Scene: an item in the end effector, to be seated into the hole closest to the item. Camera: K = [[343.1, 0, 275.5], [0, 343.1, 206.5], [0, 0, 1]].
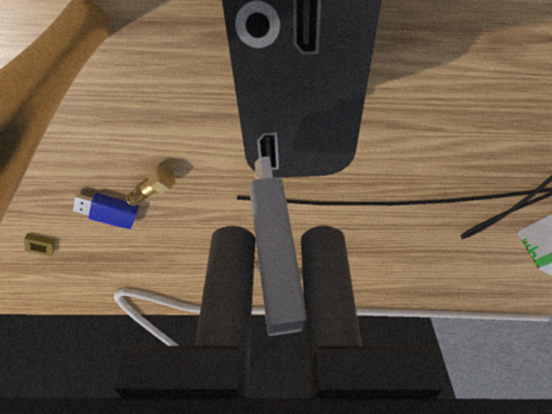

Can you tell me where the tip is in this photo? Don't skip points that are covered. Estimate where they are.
(262, 169)
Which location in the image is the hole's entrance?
(268, 152)
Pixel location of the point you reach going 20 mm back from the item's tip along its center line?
(270, 226)
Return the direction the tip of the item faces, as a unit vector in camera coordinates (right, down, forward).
[-0.14, -0.88, 0.46]
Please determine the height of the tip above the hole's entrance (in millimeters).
11.6 mm
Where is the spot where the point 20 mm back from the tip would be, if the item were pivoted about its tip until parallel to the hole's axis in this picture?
(261, 218)
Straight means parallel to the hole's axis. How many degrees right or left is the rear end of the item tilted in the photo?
8° right.
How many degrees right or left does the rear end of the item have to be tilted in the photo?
8° left.
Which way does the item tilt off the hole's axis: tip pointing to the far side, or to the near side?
Near side
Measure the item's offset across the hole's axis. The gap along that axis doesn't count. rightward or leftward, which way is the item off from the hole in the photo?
leftward
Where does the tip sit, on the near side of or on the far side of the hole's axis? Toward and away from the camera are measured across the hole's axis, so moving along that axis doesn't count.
Near side
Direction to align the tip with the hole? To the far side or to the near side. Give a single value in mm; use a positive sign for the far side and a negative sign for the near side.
2.6
